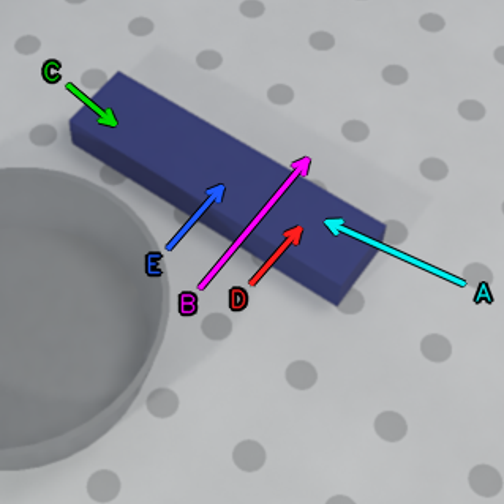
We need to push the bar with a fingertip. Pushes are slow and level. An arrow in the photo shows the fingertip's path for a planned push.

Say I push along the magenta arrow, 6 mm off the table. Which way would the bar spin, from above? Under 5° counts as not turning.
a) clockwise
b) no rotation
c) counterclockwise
c
